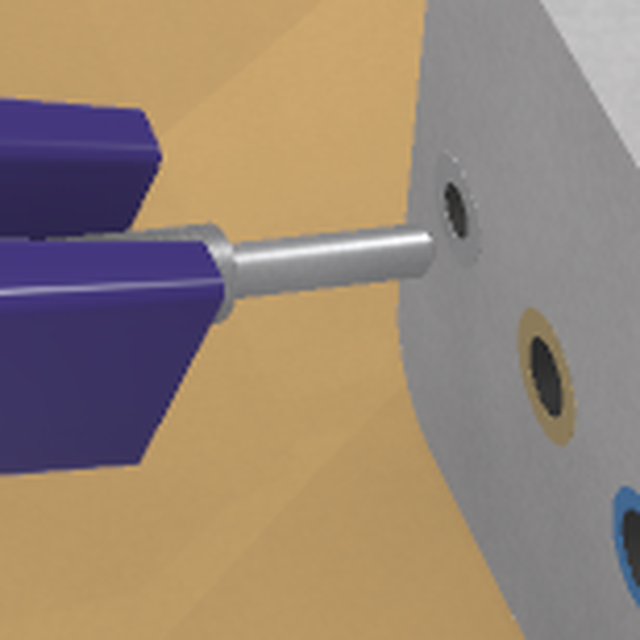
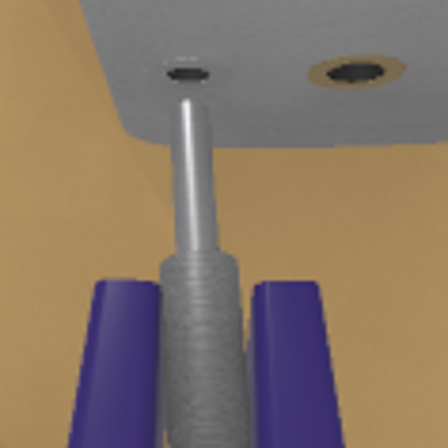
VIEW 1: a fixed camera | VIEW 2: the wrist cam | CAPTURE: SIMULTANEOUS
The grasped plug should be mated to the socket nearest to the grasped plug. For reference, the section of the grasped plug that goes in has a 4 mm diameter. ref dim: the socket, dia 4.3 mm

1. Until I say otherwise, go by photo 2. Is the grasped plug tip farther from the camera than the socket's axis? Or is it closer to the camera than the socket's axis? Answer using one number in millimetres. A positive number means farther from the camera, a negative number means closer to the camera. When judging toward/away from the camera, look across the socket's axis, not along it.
3.4
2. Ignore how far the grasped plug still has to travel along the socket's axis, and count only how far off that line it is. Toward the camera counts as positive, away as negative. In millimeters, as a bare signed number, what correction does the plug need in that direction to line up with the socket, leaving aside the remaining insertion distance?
3.4
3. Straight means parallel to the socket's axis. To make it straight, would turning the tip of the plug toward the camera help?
Yes
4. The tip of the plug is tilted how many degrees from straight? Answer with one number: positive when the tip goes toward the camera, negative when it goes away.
-16°
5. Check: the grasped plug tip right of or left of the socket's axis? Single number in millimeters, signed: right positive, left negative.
0.1
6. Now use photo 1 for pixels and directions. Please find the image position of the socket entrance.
(456, 210)
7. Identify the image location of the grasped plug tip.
(423, 249)
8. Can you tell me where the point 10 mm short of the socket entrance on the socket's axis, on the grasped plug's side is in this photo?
(329, 244)
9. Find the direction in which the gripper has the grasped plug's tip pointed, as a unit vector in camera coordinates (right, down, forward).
[0.88, -0.17, 0.45]
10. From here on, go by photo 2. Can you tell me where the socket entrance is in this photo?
(188, 74)
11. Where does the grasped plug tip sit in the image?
(188, 107)
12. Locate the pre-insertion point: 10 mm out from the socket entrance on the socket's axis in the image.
(187, 171)
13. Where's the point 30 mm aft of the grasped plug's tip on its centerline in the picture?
(206, 388)
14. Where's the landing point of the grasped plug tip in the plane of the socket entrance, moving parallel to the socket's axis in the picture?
(189, 85)
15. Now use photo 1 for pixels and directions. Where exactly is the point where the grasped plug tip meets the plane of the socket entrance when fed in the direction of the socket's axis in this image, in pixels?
(452, 242)
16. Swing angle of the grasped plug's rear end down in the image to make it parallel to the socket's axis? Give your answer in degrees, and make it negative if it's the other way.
7
